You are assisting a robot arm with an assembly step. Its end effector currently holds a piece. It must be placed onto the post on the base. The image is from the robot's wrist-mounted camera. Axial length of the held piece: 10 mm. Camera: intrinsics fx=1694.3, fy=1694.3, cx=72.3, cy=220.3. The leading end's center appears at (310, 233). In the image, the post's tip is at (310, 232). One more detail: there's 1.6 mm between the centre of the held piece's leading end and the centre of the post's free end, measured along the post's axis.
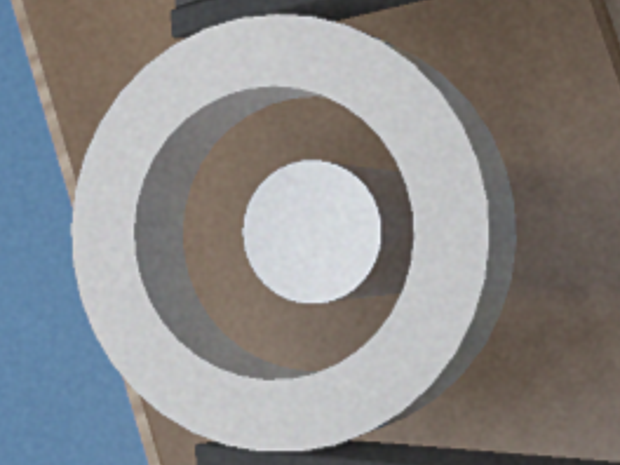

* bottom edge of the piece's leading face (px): (308, 437)
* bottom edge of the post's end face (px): (310, 303)
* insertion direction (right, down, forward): [0.43, 0.01, 0.90]
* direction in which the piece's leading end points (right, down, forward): [0.43, 0.01, 0.90]
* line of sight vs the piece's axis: 18°
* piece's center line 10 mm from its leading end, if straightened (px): (269, 233)
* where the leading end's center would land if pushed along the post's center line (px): (316, 233)

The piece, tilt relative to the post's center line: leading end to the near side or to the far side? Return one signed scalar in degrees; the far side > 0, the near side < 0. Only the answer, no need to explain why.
0

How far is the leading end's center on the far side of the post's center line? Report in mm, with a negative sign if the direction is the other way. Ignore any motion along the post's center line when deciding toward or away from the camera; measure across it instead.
-0.5

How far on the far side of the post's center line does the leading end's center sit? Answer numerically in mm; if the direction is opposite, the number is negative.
-0.5

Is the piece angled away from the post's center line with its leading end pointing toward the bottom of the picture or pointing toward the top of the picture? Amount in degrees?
0°
